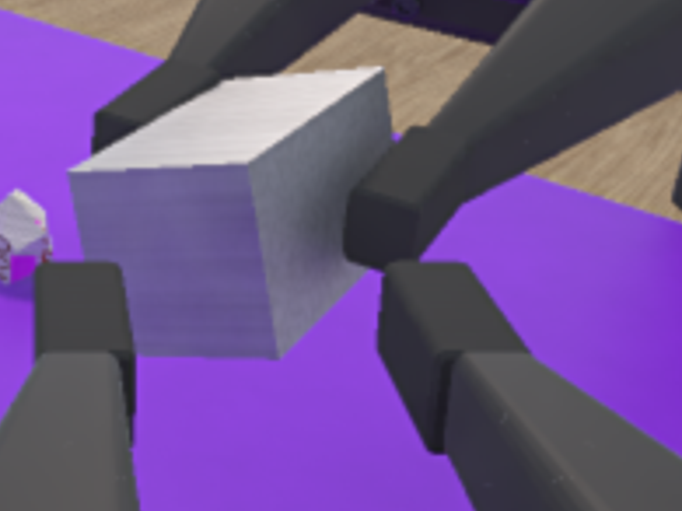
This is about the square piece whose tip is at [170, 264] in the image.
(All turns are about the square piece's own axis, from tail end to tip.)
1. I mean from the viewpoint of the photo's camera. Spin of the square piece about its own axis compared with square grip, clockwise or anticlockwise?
anticlockwise
